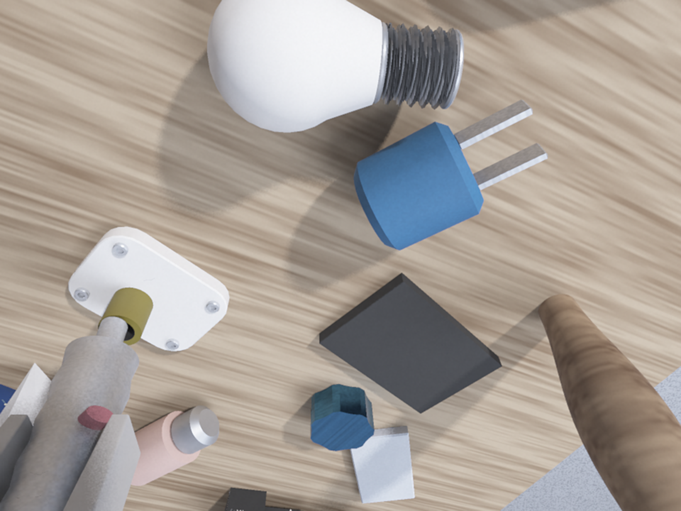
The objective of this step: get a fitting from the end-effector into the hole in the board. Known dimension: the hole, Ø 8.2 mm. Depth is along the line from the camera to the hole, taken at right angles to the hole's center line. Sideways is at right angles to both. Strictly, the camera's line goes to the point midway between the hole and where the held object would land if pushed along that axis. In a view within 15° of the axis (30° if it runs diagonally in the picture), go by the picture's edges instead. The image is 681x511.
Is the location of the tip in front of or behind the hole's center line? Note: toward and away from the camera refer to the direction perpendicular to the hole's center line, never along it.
in front
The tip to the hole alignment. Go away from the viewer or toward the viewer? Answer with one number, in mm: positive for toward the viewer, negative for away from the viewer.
-4.0
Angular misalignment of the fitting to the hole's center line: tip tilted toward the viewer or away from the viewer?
toward
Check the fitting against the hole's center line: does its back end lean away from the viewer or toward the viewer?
away
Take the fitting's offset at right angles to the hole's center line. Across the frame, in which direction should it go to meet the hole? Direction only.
right
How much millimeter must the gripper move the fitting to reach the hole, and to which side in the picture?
2.0 mm to the right
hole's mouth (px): [119, 330]
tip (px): [114, 324]
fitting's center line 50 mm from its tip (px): [49, 506]
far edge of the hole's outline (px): [115, 339]
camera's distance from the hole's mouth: 16.2 cm
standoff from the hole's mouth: 2.2 mm
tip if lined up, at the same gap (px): [117, 336]
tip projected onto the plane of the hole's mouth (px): [117, 319]
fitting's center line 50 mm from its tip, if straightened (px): [32, 495]
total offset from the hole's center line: 4.5 mm
